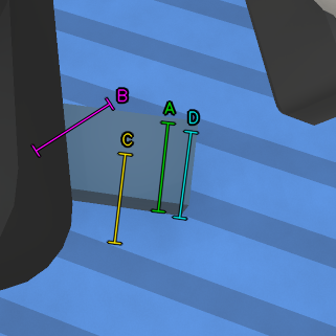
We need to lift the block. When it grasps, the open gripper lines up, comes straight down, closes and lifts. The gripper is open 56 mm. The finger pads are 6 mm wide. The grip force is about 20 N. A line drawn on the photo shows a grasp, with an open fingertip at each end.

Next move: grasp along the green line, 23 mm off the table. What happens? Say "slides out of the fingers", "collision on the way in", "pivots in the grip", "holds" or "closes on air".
holds
